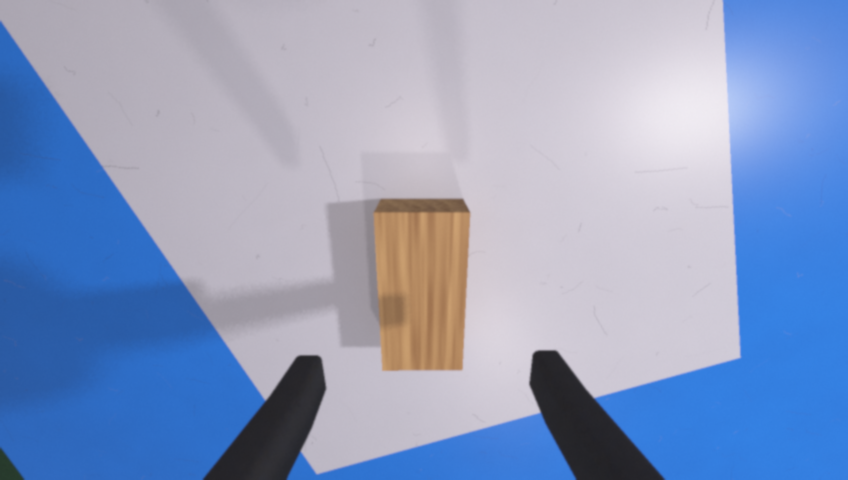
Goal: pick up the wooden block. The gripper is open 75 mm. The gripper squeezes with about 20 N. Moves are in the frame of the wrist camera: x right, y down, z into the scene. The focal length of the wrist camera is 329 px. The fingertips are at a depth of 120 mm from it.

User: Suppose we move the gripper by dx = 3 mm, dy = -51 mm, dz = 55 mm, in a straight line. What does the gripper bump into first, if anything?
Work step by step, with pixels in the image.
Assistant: Path of the gripper's tip: (427, 371) to (432, 233)
Height above the table: 86 mm to 17 mm
Nothing is in the way.
Answer: Nothing

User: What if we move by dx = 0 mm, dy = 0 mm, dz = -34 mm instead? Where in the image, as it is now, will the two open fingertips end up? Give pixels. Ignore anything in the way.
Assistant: (285, 426) and (572, 420)

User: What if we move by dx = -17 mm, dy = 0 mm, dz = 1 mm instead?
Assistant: (277, 372) and (482, 368)
